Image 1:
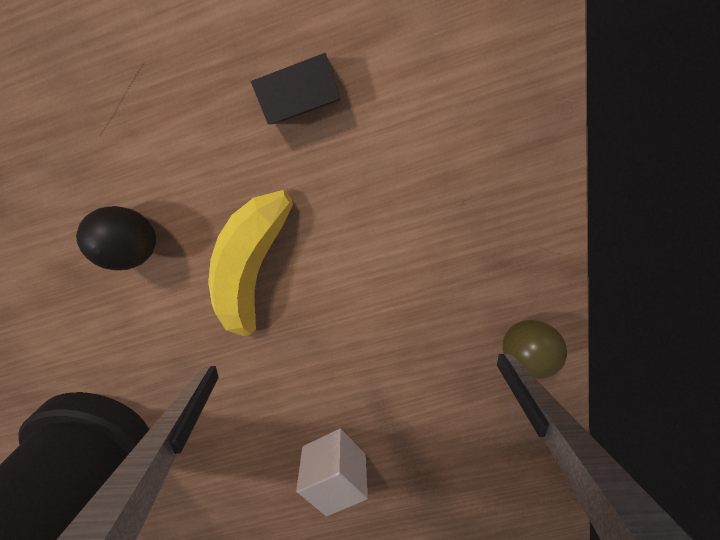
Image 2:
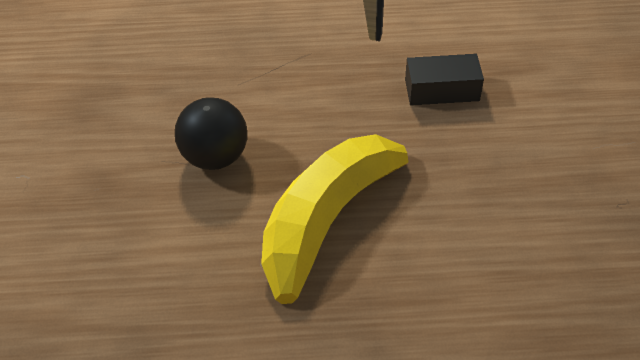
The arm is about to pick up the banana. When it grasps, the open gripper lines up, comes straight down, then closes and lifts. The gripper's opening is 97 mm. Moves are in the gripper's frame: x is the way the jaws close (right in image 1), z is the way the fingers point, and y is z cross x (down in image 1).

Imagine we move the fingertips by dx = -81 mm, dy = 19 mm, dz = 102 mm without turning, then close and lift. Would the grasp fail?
No

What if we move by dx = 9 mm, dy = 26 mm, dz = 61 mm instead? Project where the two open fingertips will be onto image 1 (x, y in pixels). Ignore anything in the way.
(285, 329) and (461, 322)

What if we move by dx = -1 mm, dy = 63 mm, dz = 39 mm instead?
(266, 411) and (447, 403)

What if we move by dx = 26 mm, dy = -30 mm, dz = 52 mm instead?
(303, 236) and (517, 228)

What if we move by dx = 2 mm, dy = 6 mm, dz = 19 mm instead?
(242, 348) and (480, 338)
